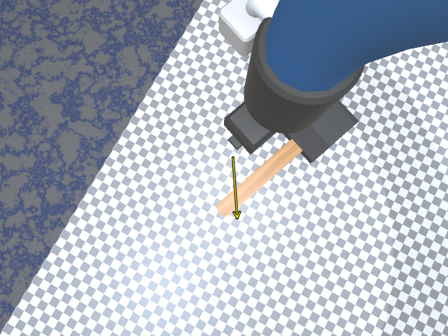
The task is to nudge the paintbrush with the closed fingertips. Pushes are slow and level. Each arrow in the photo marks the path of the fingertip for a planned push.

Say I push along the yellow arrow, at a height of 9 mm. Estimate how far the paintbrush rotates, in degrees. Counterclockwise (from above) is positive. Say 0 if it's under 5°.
13

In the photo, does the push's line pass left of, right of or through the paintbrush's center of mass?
Left of it

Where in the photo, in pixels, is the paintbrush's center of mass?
(295, 146)

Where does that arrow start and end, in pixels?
From (233, 157) to (237, 217)
